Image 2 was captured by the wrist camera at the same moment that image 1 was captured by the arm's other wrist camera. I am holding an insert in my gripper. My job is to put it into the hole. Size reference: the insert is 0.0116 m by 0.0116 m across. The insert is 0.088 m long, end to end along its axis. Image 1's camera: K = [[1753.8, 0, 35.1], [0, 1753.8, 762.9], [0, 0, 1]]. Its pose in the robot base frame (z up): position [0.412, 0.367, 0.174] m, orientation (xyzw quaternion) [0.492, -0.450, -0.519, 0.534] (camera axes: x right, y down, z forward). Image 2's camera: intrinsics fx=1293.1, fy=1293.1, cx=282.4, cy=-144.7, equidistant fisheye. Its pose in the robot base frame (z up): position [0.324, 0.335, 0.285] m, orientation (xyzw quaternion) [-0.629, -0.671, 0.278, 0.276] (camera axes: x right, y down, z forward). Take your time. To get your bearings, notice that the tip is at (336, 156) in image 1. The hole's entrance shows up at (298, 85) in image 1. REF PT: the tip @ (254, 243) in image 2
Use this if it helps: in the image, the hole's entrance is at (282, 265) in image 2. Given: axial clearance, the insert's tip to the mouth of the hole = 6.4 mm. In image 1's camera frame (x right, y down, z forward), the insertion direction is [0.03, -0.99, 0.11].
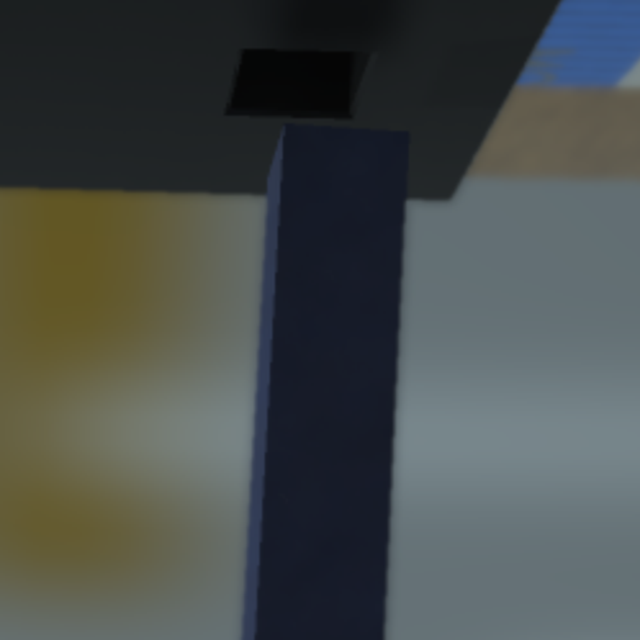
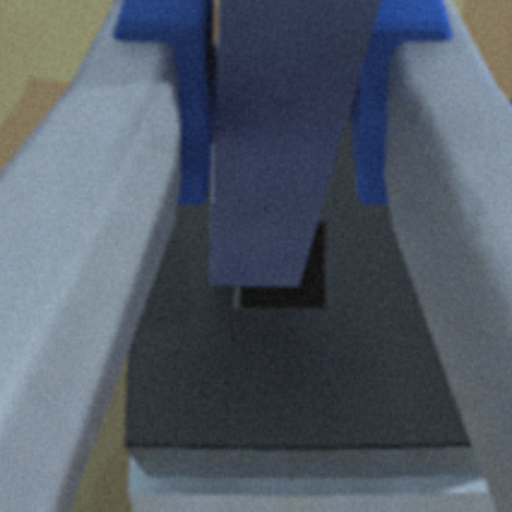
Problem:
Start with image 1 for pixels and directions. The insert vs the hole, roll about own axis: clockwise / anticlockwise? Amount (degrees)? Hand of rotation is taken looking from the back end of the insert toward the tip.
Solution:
0°
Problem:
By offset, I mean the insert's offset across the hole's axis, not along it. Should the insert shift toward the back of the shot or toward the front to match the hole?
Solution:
Toward the front
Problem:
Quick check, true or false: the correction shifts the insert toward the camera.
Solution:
True
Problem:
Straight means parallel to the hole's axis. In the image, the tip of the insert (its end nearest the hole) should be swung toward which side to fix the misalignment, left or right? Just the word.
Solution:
left
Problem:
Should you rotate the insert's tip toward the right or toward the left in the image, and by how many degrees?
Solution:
Toward the left, 2°
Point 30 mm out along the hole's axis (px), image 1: (294, 390)
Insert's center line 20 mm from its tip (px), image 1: (325, 358)
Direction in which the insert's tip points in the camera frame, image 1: [0.07, -0.99, 0.11]
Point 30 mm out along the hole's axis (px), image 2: (288, 197)
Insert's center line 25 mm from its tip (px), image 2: (263, 183)
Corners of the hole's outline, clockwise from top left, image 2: (239, 224), (325, 224), (326, 306), (238, 306)
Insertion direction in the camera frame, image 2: [-0.02, 0.55, 0.83]
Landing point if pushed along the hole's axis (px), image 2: (254, 256)
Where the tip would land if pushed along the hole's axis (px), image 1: (336, 92)
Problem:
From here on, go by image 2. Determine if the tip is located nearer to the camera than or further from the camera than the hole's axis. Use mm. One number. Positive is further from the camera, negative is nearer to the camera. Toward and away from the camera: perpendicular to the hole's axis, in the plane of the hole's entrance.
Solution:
1.1
